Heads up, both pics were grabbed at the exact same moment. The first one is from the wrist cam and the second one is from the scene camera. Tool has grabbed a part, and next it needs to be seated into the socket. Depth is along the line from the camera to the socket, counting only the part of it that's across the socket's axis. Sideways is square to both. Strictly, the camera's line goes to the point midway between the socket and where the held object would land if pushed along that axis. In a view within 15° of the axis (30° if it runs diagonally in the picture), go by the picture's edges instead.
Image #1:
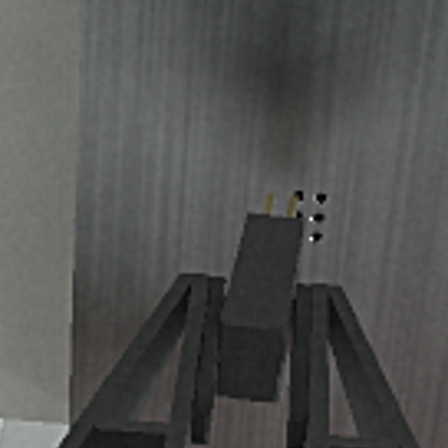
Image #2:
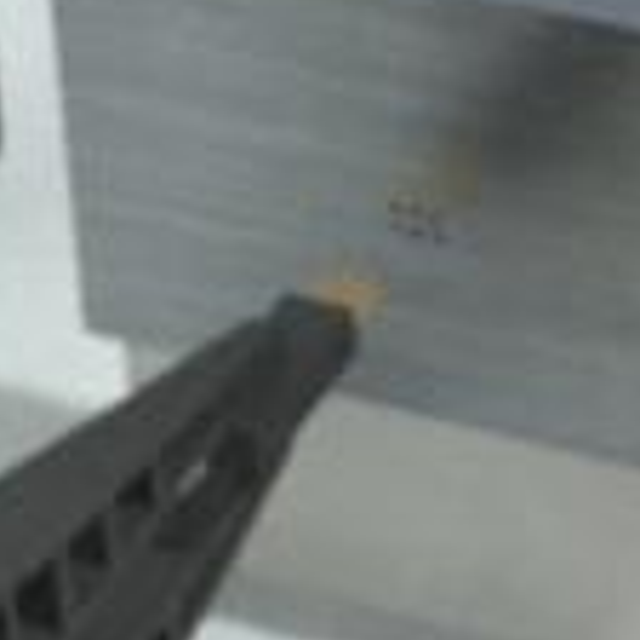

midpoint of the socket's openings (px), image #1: [307, 218]
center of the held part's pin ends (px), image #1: [280, 218]
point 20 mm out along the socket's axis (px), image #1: [304, 306]
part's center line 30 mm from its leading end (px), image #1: [249, 363]
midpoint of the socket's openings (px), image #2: [415, 224]
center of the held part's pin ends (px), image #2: [355, 279]
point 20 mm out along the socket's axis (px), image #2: [330, 322]
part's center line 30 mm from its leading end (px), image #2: [222, 448]
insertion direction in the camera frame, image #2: [0.37, -0.38, 0.85]
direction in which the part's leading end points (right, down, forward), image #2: [0.36, -0.45, 0.82]
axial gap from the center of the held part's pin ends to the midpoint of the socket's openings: 7.9 mm
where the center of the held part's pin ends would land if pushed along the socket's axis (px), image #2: [388, 241]
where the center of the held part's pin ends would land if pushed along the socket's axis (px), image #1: [282, 186]
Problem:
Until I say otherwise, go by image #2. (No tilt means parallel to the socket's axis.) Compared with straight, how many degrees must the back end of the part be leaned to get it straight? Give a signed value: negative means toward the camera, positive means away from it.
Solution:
-3°
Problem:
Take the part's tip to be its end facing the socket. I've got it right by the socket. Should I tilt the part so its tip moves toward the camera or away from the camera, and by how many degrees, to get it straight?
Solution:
Tip away from the camera, 3°
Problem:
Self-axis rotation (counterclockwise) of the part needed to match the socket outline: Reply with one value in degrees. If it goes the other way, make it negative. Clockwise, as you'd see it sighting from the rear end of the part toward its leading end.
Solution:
-1
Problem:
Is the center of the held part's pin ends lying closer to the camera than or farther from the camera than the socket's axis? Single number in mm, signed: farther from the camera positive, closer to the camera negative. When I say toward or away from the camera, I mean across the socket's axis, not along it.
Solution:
4.8
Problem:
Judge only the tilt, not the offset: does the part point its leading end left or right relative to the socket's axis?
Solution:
left
